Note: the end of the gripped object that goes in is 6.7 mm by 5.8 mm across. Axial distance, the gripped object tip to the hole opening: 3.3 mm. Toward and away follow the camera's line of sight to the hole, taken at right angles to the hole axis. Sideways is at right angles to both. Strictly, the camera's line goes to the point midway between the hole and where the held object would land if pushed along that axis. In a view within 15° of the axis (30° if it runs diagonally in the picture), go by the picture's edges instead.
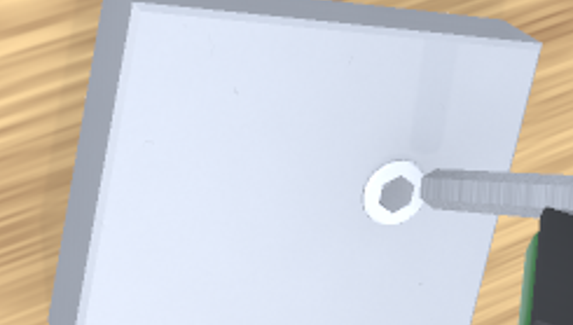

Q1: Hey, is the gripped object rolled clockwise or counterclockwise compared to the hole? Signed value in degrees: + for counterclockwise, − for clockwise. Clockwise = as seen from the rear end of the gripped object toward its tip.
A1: -3

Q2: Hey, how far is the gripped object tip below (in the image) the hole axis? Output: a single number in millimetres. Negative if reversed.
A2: -4.8

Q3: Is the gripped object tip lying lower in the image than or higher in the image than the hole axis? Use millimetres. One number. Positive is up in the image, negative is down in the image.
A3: +4.8

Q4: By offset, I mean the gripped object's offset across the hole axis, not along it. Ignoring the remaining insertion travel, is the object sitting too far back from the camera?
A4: Yes.

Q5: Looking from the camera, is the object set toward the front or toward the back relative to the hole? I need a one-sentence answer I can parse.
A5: It is set toward the back.

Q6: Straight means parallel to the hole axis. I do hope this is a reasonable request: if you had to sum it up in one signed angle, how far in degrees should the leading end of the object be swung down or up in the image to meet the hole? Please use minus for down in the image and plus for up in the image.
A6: +19°

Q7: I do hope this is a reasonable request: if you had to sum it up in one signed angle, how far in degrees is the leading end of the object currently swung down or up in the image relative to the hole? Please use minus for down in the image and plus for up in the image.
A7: -19°
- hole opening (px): (396, 194)
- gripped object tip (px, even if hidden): (433, 188)
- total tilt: 21 degrees
